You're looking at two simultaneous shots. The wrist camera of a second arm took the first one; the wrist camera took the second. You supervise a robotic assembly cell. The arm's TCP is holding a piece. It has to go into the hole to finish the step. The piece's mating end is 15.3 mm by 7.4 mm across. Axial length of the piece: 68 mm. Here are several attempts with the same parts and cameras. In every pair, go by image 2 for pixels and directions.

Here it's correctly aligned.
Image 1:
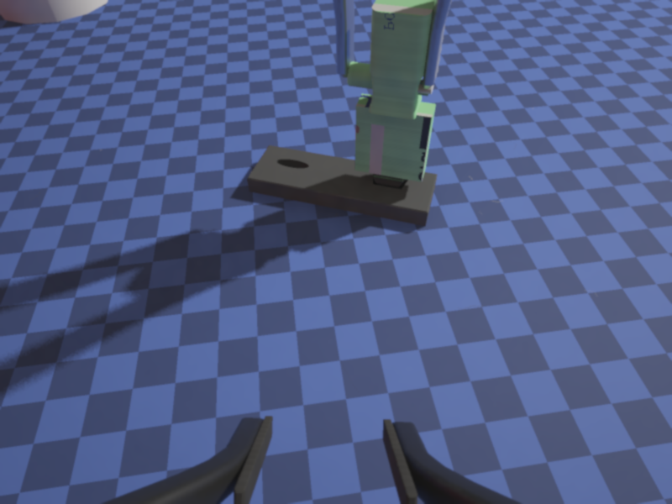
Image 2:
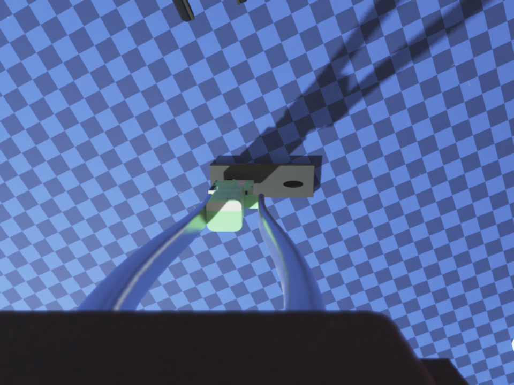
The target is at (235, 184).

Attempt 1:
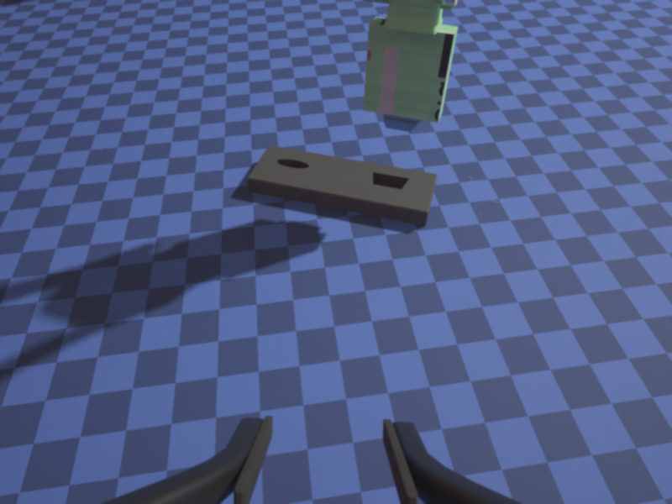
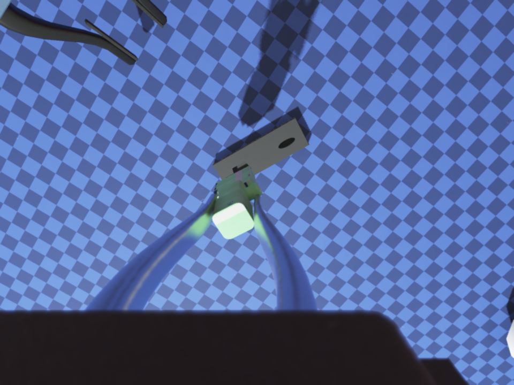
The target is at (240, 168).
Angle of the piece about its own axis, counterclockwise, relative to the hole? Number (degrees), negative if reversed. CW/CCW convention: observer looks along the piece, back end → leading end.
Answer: -2

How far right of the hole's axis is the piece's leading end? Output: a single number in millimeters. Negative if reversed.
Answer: -2.2

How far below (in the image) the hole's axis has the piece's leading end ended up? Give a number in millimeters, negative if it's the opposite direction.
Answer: 1.1

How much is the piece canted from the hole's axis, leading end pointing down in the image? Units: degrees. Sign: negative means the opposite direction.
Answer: -7

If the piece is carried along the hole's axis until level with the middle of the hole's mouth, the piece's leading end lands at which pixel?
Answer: (238, 170)

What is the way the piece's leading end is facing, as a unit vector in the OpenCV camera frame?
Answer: [-0.06, -0.38, 0.92]

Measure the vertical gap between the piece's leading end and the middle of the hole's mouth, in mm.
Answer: 26.3 mm

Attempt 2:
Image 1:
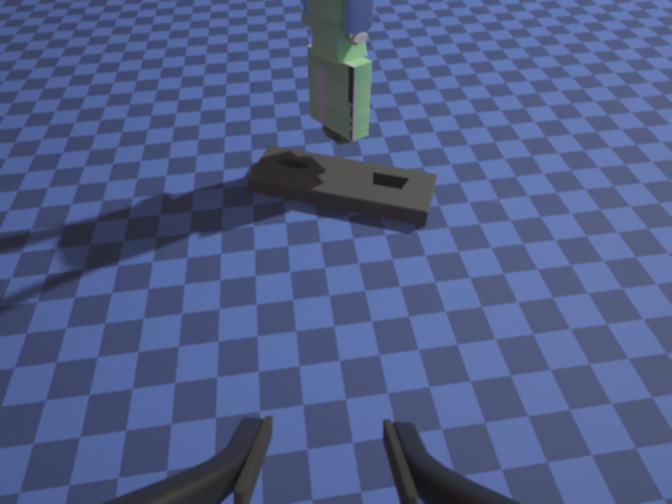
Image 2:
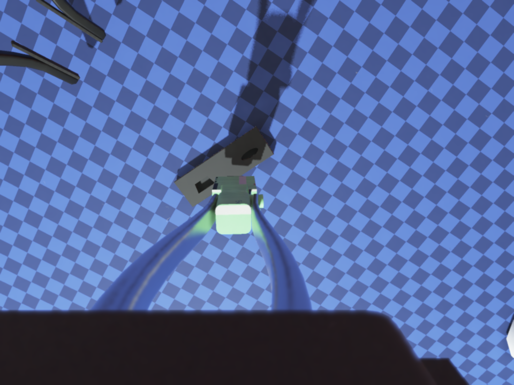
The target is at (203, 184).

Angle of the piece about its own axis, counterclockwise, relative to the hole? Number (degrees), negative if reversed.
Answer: -33

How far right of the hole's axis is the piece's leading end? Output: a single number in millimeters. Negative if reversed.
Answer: 25.1

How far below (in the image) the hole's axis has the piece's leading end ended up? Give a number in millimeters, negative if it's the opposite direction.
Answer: -5.8

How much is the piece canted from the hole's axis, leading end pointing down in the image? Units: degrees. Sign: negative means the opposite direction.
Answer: -4

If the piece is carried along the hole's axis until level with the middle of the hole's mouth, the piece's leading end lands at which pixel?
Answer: (236, 176)

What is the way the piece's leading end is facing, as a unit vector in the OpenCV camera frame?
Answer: [-0.07, -0.34, 0.94]

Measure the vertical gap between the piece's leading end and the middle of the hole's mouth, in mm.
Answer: 10.1 mm

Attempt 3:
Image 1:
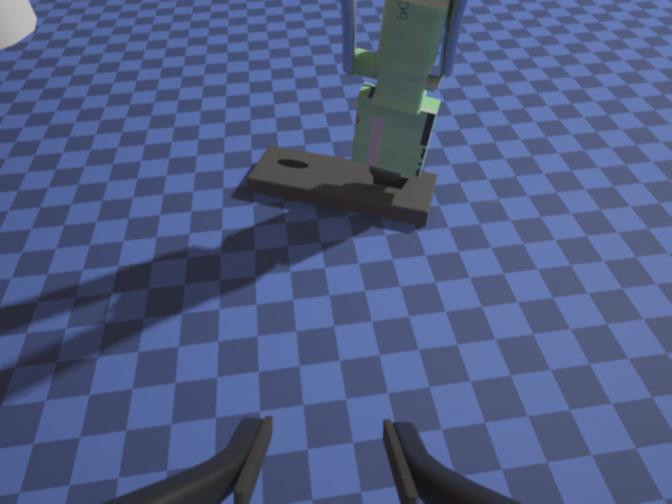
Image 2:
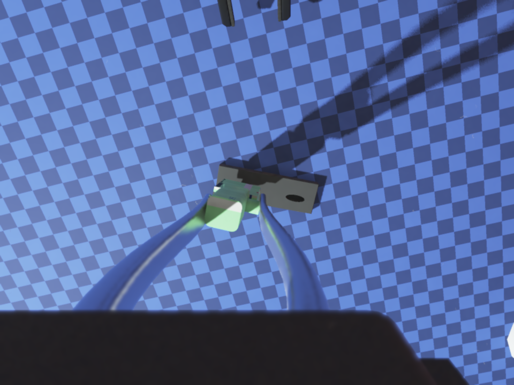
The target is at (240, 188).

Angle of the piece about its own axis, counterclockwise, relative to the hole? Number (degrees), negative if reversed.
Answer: -1

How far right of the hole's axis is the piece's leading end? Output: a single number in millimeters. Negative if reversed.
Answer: 1.9

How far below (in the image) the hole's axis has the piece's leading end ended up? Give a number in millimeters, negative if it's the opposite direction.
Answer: -2.2

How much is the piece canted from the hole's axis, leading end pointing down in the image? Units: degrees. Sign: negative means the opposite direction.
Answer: 3

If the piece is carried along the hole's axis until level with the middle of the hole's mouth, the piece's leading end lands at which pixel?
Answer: (243, 185)

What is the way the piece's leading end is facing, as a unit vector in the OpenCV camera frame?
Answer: [0.08, -0.22, 0.97]

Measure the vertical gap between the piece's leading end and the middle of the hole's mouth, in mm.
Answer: 5.4 mm

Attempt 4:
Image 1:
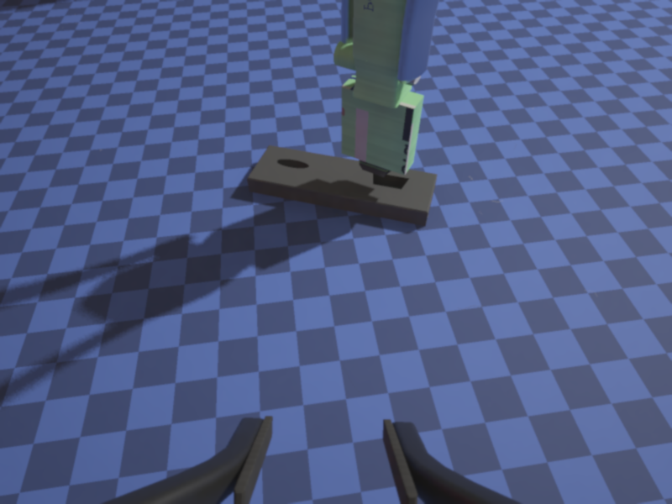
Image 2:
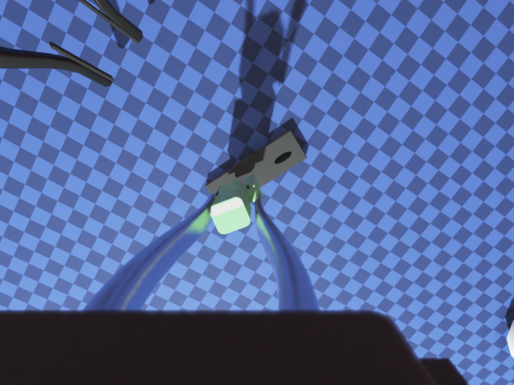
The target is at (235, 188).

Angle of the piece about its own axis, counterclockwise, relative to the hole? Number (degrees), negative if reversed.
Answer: -12

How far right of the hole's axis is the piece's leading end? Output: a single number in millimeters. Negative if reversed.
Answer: 3.1

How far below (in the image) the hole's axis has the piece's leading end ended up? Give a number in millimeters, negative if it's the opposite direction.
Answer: -4.8

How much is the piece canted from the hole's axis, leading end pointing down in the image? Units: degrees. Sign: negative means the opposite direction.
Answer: 1

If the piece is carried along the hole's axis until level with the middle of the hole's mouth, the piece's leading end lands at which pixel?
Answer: (239, 181)

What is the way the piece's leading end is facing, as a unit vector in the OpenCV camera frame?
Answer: [0.00, -0.26, 0.96]

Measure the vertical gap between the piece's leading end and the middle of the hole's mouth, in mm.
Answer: 6.8 mm
